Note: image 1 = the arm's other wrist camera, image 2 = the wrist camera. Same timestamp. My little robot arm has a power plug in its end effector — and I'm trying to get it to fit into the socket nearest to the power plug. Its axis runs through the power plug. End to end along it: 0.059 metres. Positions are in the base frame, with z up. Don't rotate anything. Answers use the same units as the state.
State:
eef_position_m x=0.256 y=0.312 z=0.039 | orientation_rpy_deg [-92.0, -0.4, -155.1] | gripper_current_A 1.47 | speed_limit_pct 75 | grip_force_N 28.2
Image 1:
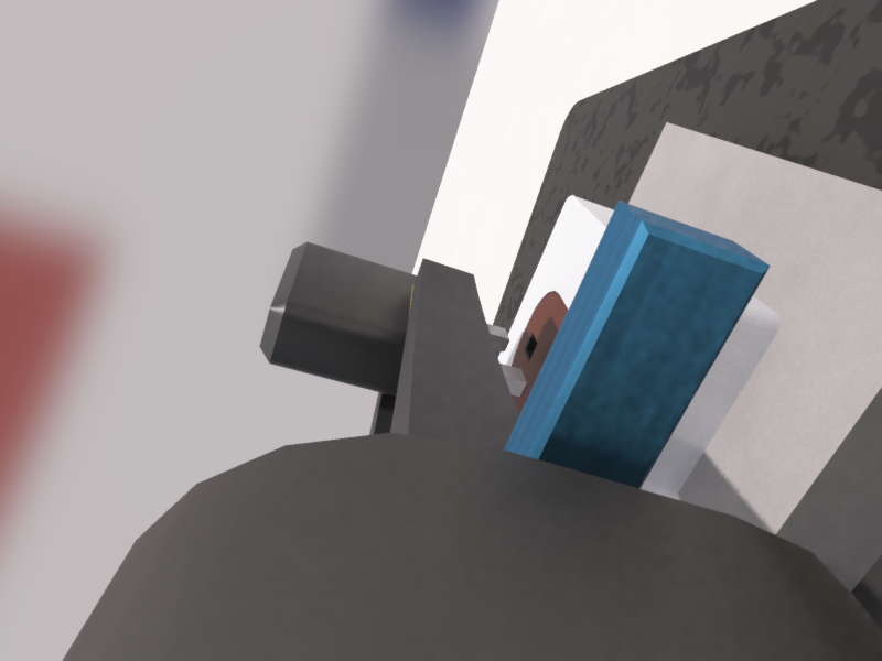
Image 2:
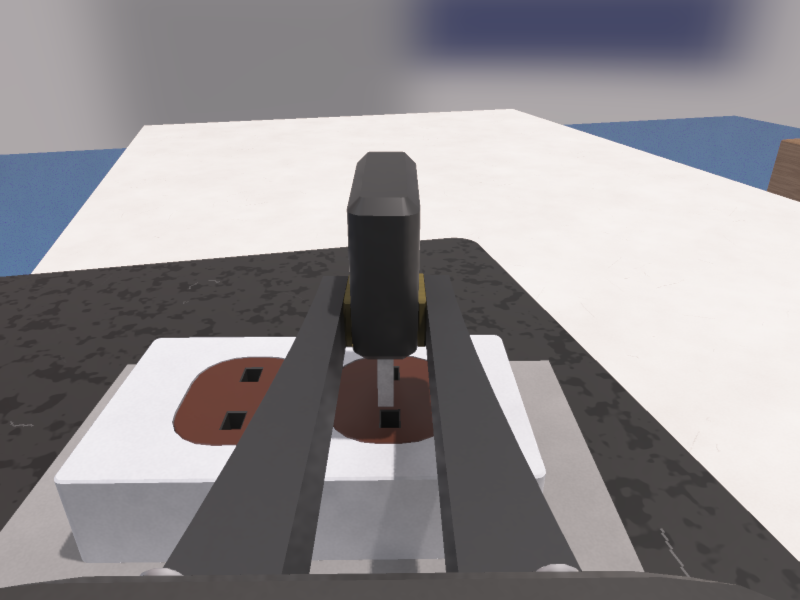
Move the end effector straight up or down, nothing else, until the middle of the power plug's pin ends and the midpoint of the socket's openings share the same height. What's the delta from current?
x=0.000 y=0.000 z=-0.006
